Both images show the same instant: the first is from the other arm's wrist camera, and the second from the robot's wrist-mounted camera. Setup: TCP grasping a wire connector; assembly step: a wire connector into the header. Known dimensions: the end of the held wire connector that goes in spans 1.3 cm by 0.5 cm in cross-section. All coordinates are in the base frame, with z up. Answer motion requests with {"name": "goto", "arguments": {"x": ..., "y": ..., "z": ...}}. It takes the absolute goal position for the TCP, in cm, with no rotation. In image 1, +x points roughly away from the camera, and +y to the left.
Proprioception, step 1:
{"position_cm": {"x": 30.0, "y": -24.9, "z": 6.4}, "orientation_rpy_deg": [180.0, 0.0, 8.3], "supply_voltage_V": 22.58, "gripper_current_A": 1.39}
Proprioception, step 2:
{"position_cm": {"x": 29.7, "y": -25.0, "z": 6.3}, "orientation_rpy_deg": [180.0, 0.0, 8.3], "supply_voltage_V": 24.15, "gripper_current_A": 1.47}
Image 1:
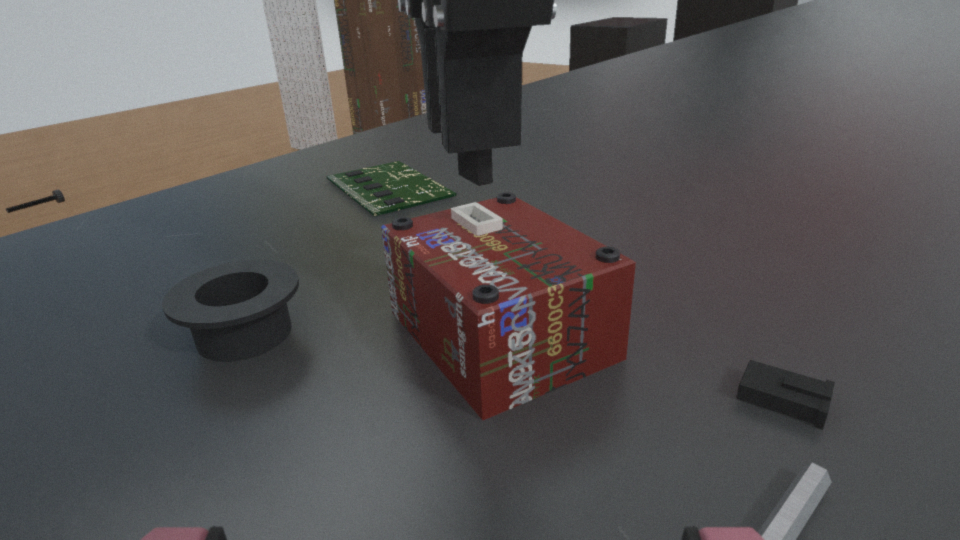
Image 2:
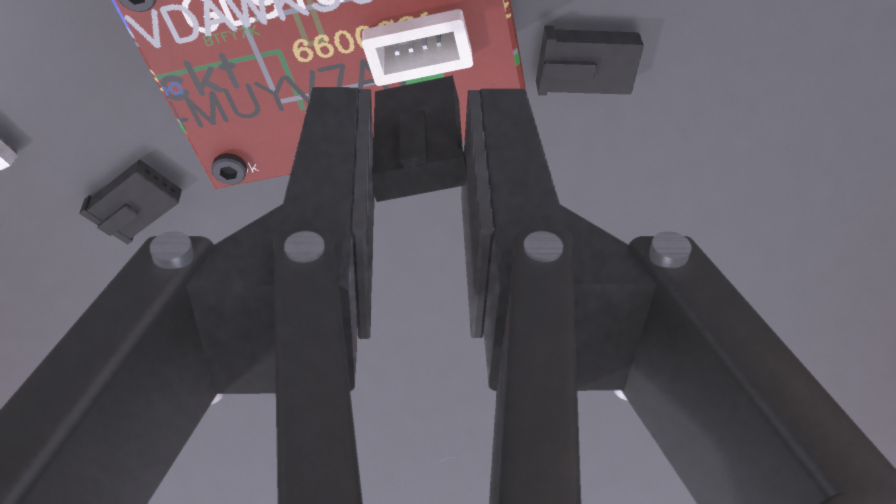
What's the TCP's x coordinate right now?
29.7 cm
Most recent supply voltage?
24.15 V
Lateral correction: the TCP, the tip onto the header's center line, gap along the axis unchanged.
{"name": "goto", "arguments": {"x": 29.7, "y": -25.0, "z": 6.3}}
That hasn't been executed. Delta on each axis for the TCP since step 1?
{"x": -0.3, "y": -0.1, "z": -0.1}
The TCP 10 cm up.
{"name": "goto", "arguments": {"x": 29.7, "y": -25.0, "z": 16.3}}
